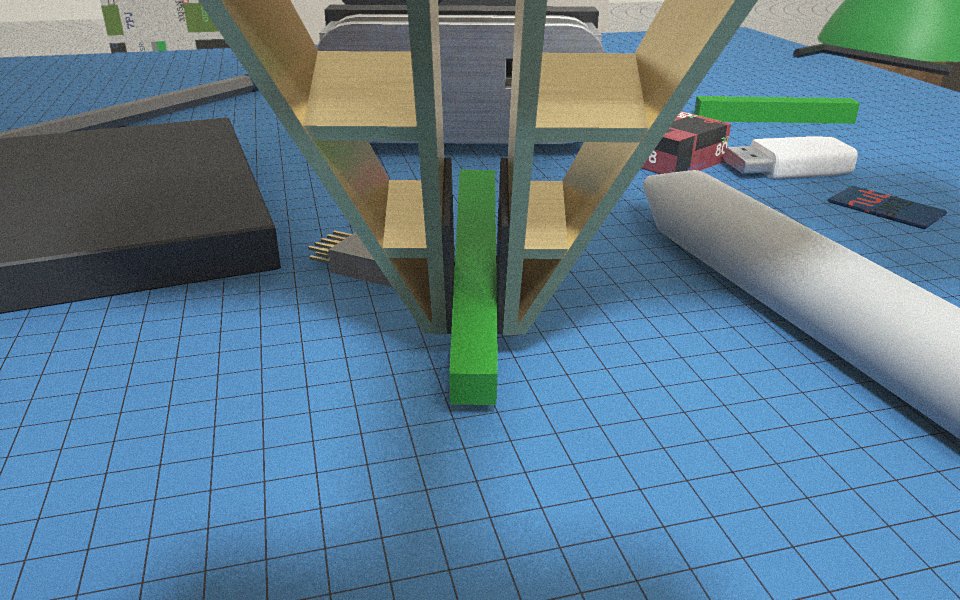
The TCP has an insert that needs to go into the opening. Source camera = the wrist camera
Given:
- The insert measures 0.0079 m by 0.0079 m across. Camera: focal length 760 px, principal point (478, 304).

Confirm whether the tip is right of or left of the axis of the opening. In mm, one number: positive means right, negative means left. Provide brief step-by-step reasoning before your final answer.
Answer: Tip at (477, 184), opening at (520, 73)
Gap along the axis ≈ 82.0 mm
Pushed straight in, it lands at (476, 94)
Its miss has a component of 43.0 px left
Scale that way ≈ 3.14 px/mm
Offset = 43.0 / 3.14 = 13.7 mm
So: -13.7
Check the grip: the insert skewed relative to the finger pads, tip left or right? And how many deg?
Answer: 0°
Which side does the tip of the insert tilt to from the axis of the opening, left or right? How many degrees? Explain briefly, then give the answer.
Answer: Tip at (477, 184)
50 mm back along its center line: (474, 343)
If it were straight, that would be at (477, 288)
The difference has a component of 3.3 px left
At about 5.74 px/mm, that's 3.3 / 5.74 = 0.6 mm
Its tail end leans asin(0.6 / 50) = 1° that way, so its tip points right
So: right, 1°
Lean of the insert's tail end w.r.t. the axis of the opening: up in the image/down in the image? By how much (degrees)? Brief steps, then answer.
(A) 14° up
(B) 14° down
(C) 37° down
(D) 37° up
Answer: Tip at (477, 184)
50 mm back along its center line: (474, 343)
If it were straight, that would be at (477, 288)
The difference has a component of 58.9 px down in the image
At about 4.96 px/mm, that's 58.9 / 4.96 = 11.9 mm
Its tail end leans asin(11.9 / 50) = 14° that way, so its tip points up in the image
So: B
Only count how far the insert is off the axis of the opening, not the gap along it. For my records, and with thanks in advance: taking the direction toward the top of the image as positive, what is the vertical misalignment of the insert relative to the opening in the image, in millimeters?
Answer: -6.6 mm
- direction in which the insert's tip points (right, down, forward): [0.01, -0.68, 0.73]
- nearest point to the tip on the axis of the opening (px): (538, 156)
